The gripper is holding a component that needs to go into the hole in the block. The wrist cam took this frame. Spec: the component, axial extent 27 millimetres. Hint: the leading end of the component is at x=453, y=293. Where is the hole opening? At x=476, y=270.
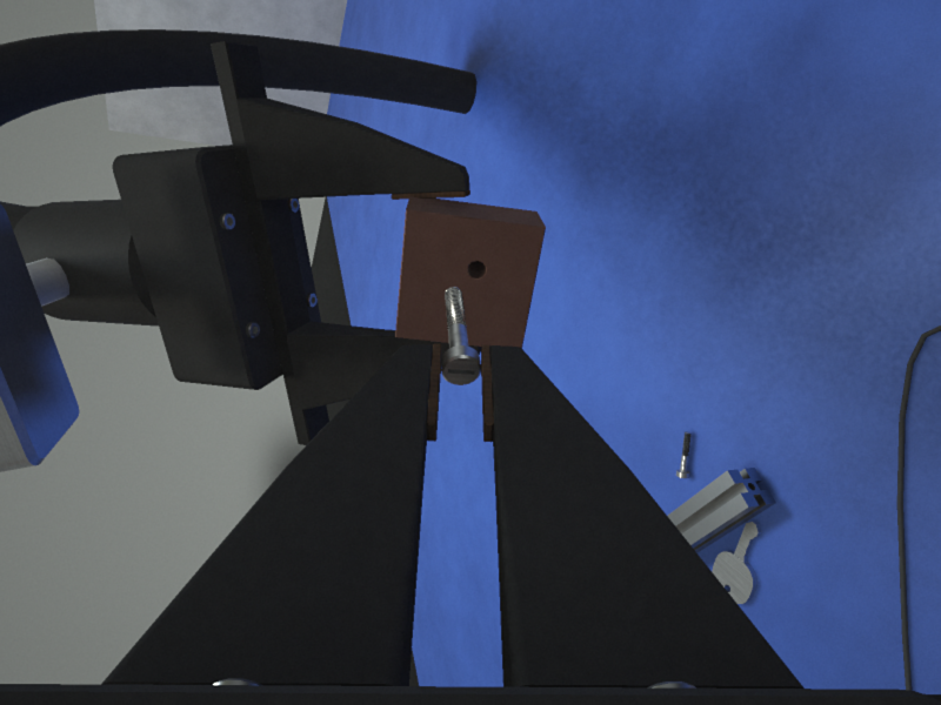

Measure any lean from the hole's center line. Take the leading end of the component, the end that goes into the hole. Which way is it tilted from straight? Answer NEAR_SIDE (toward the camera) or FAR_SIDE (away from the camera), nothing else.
NEAR_SIDE
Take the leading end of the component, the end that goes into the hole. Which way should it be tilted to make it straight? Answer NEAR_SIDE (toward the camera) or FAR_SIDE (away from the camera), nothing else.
FAR_SIDE
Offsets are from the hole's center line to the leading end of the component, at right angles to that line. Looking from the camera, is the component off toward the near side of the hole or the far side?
Near side
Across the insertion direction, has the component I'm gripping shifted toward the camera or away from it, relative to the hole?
It has shifted toward the camera.
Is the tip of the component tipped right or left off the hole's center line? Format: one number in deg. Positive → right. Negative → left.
-2.3
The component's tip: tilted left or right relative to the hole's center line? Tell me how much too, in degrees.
left, 2.3°
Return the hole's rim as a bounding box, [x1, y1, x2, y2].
[467, 261, 485, 278]
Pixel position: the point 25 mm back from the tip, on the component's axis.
x=461, y=365
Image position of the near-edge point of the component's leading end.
x=452, y=286
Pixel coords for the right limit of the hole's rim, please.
x=485, y=269
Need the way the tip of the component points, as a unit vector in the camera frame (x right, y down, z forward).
[-0.08, -0.63, 0.77]
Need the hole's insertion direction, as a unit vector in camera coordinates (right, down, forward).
[-0.03, -0.45, 0.89]
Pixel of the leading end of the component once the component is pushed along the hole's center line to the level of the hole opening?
x=453, y=259
